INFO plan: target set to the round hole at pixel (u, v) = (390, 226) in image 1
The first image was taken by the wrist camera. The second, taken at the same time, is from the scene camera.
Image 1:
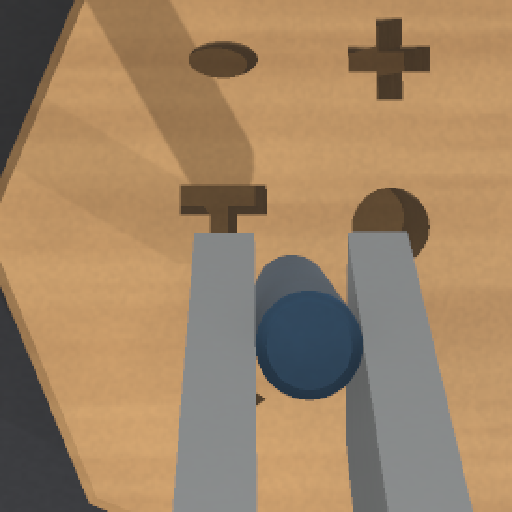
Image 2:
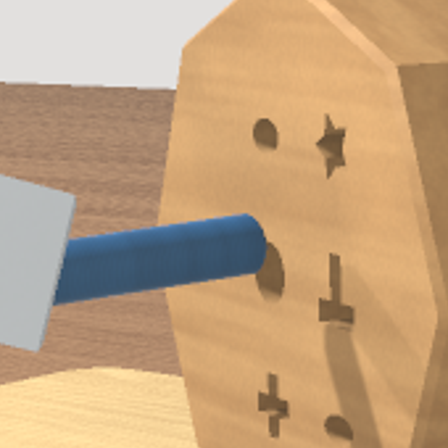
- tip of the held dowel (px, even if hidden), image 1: (291, 292)
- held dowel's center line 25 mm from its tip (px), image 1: (297, 310)
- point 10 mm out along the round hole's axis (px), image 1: (404, 232)
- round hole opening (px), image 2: (269, 273)
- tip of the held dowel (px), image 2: (254, 243)
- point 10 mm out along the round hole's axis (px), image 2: (205, 280)
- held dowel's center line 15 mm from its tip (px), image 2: (157, 257)
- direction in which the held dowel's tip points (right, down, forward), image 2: [0.84, -0.20, 0.50]
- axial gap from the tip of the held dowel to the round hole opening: 8 mm
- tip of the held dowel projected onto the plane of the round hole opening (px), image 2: (309, 237)
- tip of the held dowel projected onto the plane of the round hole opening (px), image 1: (284, 284)

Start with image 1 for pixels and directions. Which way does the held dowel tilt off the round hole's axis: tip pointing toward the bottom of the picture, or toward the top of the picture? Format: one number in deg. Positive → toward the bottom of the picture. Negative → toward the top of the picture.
2

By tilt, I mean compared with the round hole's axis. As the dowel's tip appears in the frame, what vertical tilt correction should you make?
Tip tilted up

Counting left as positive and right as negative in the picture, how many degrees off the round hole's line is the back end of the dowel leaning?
4°

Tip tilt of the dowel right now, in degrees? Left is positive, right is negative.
-4°

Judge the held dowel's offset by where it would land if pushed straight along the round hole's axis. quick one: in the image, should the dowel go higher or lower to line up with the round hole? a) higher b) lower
a

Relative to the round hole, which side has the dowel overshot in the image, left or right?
Left

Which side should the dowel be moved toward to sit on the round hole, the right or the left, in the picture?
right

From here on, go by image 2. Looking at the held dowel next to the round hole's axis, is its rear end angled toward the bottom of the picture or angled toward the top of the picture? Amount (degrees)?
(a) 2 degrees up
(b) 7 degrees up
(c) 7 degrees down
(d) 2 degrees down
d

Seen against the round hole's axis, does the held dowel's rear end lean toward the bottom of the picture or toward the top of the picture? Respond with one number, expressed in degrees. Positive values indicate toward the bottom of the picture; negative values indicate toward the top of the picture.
2

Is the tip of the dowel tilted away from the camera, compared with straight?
Yes

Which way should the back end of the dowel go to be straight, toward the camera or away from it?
Away from the camera, by 4°.

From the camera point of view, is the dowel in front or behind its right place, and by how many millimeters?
In front, 13 mm
